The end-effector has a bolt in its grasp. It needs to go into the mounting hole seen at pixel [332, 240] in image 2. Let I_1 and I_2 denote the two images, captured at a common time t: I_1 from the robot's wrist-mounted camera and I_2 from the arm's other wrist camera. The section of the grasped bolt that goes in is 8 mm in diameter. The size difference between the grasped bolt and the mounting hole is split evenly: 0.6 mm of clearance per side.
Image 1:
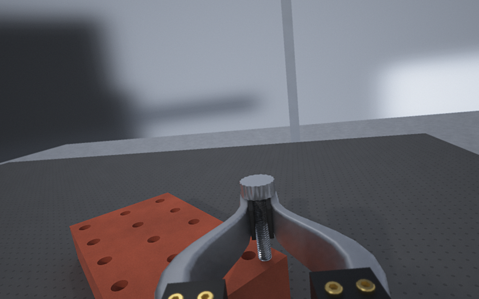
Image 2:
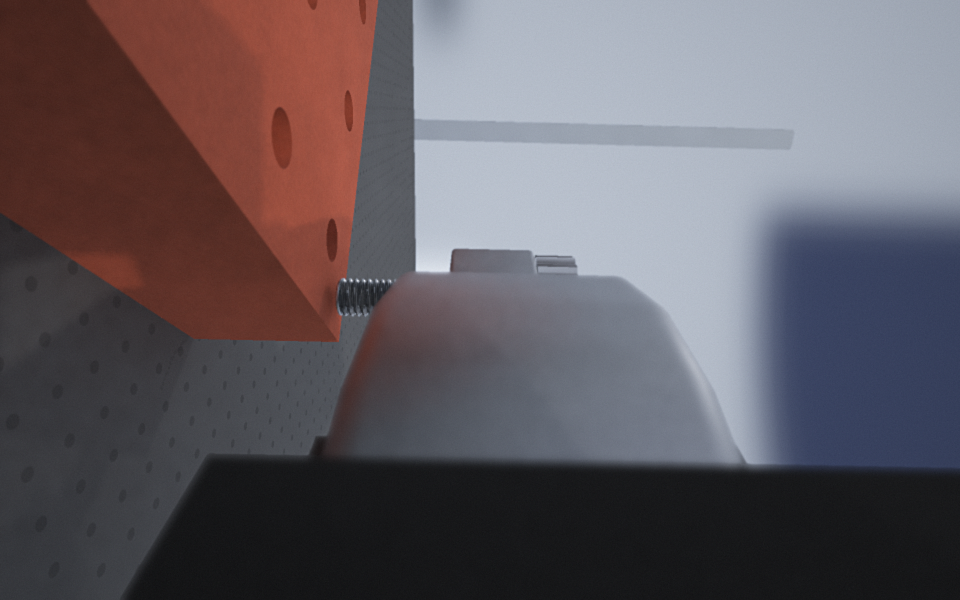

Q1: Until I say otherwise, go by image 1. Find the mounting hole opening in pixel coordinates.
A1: (248, 255)

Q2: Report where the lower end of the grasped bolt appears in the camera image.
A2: (265, 257)

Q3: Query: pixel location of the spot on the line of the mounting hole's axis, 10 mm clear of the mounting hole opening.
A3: (246, 240)

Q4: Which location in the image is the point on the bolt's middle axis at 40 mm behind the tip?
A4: (258, 193)

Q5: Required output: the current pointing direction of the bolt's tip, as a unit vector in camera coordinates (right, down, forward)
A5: [0.11, 0.97, 0.22]

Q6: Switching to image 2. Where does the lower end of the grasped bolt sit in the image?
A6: (339, 296)

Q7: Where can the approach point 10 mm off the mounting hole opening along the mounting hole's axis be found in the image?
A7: (380, 241)

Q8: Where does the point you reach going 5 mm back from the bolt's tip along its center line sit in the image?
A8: (363, 297)

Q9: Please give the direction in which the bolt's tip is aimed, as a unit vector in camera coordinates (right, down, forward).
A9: [-1.00, -0.02, -0.01]

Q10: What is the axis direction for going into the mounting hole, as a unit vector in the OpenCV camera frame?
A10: [-1.00, -0.02, -0.01]

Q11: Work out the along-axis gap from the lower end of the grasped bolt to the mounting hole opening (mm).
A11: 2 mm

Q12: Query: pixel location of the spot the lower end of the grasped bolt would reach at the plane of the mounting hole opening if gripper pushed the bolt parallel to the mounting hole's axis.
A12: (329, 296)

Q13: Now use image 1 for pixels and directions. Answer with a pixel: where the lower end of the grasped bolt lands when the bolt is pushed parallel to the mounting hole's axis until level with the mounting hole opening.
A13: (265, 260)

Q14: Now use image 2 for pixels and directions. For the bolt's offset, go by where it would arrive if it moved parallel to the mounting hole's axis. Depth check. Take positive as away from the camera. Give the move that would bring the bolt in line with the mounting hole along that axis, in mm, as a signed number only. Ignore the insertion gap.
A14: +2

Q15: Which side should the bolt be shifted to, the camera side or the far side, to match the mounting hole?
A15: The far side, 2 mm.

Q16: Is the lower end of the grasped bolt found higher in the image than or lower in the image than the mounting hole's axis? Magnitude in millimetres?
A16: lower, 12 mm

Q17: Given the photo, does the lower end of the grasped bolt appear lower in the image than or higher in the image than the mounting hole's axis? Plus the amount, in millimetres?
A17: lower, 12 mm
